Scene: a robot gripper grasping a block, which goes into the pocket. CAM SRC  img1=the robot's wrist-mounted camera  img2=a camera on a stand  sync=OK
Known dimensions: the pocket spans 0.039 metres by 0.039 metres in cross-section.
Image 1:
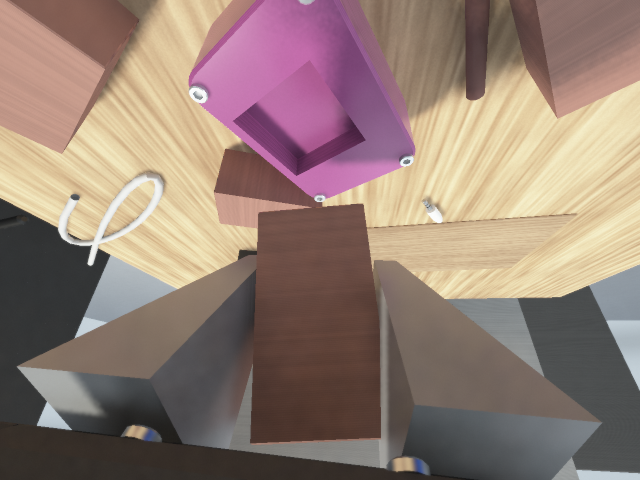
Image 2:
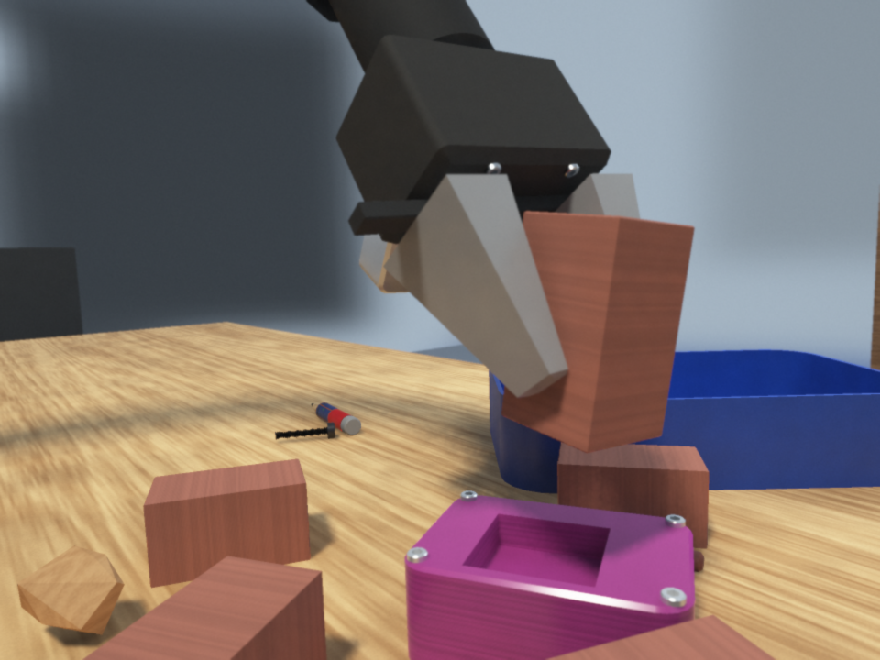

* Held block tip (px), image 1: (315, 228)
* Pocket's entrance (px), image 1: (301, 131)
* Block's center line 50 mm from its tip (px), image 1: (323, 377)
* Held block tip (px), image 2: (579, 426)
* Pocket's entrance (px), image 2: (540, 545)
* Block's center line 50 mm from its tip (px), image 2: (602, 259)
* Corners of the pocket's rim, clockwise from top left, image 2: (498, 513), (610, 528), (595, 587), (461, 565)
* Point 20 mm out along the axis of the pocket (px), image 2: (539, 485)
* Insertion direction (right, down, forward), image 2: [0.03, 0.99, 0.12]
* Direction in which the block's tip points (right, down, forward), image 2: [-0.09, 0.98, 0.17]
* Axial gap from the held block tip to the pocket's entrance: 40.1 mm
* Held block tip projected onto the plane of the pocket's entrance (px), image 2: (580, 553)
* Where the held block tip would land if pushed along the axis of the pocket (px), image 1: (317, 151)
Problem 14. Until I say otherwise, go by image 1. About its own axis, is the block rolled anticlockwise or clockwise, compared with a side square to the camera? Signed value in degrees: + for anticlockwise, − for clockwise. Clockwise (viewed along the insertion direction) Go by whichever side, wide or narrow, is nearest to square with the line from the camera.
4
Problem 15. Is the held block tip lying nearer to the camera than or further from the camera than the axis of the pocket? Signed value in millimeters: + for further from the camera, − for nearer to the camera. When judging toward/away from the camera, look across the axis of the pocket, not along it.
10.4
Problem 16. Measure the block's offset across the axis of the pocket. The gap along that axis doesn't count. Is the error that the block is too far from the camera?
Yes
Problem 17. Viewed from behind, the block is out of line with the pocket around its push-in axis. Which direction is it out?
Clockwise
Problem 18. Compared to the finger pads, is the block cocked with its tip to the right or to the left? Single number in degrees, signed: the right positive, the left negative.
-7
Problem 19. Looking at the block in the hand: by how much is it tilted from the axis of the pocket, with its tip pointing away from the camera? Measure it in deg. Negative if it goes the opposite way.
-6
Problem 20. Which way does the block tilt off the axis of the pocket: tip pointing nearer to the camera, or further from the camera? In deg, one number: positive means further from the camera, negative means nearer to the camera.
-6
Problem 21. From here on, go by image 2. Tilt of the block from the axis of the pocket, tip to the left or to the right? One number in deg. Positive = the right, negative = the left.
-7
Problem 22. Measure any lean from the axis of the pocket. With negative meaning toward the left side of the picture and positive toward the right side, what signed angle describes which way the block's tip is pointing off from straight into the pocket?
-7°
